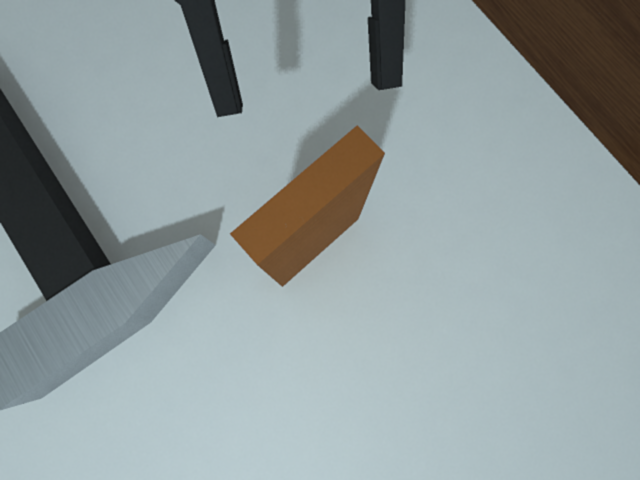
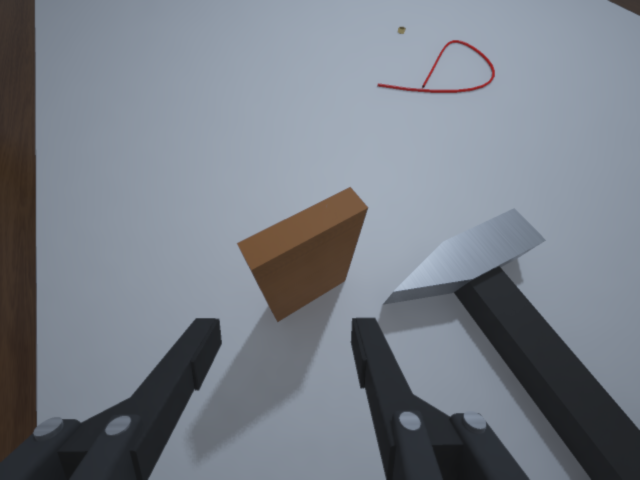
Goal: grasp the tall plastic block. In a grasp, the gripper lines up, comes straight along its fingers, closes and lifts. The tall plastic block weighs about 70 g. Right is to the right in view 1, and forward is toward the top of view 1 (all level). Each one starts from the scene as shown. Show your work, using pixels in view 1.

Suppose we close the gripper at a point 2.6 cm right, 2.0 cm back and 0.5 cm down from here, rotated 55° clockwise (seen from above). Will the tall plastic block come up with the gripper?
Open fingertips: (327, 108) and (424, 195)
Their height above the table: 7.7 cm
Way in: clear.
Between the pads: nothing. They close 0.1 cm short of it.
Answer: No

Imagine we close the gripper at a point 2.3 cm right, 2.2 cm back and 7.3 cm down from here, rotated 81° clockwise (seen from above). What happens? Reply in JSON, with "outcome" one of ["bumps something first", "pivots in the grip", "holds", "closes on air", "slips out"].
Open fingertips: (337, 162) and (370, 247)
Their height above the table: 0.9 cm
Way in: clear.
The fingers overlap it by 0.7 cm from their tips.
They meet a corner or a slope.
That's too steep for friction to hold.
Answer: {"outcome": "slips out"}

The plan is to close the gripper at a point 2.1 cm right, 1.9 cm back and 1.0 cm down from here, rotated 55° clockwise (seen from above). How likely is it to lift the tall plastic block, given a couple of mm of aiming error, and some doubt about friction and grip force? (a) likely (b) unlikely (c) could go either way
Open fingertips: (315, 113) and (409, 198)
Their height above the table: 7.2 cm
Way in: clear.
The fingers overlap it by 0.3 cm from their tips.
Width at the pads: 1.3 cm
Once gripped, the pads press on it head-on.
Weight: about 70 g
Center of mass: (311, 224)
The pads can hold that.
Answer: a

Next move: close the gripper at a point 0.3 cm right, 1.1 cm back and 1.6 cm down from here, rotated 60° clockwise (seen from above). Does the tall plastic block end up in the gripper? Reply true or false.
Open fingertips: (277, 98) and (357, 185)
Their height above the table: 6.7 cm
Way in: a finger hits the tall plastic block at (379, 168).
Answer: false

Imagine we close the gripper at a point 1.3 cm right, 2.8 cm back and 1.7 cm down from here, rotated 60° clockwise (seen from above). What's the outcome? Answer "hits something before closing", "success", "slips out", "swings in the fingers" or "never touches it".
Open fingertips: (300, 135) and (382, 226)
Their height above the table: 6.6 cm
Way in: clear.
The fingers overlap it by 2.0 cm from their tips.
Width at the pads: 1.4 cm
Once gripped, the pads press on it head-on.
Weight: about 70 g
Center of mass: (311, 224)
The pads can hold that.
Answer: success

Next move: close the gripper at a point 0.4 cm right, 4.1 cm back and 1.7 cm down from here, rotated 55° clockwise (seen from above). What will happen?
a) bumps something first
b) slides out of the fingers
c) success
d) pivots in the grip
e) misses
Open fingertips: (274, 168) and (365, 254)
Their height above the table: 6.6 cm
Way in: clear.
The fingers overlap it by 3.9 cm from their tips.
Width at the pads: 1.5 cm
Once gripped, the pads press on it head-on.
Weight: about 70 g
Center of mass: (311, 224)
The pads can hold that.
Answer: c

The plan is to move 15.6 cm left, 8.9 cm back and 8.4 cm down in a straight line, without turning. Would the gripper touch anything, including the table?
Path of the gripper's tip: (308, 97) to (26, 326)
Height above the table: 8.3 cm to -0.1 cm
After 11.9 cm, a finger hits the hammer at (190, 237).
Answer: Yes

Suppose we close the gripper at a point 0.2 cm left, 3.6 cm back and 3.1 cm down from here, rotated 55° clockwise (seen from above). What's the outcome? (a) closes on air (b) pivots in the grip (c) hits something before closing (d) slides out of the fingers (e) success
Open fingertips: (265, 170) and (348, 249)
Their height above the table: 5.2 cm
Way in: clear.
The fingers overlap it by 4.3 cm from their tips.
Width at the pads: 1.5 cm
Once gripped, the pads press on it head-on.
Weight: about 70 g
Center of mass: (311, 224)
The pads can hold that.
Answer: e
